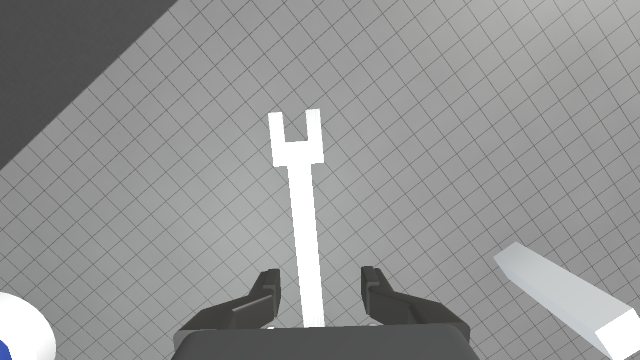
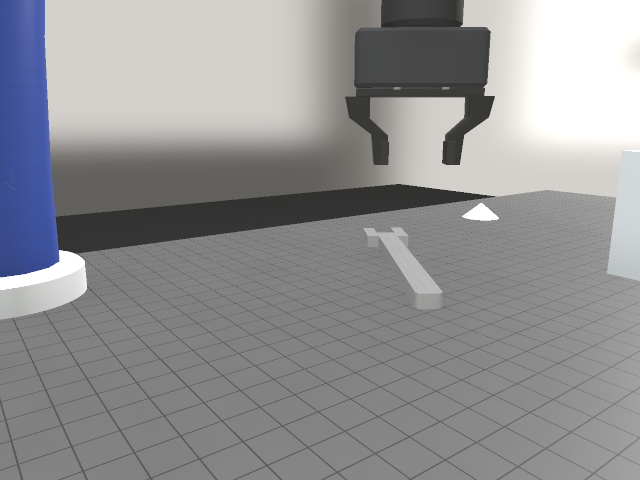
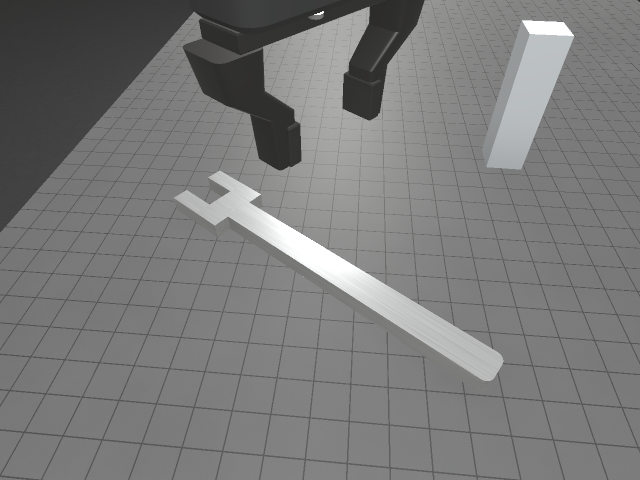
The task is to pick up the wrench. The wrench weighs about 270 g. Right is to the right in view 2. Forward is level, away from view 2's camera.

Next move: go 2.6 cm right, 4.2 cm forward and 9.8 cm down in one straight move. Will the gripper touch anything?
Yes.
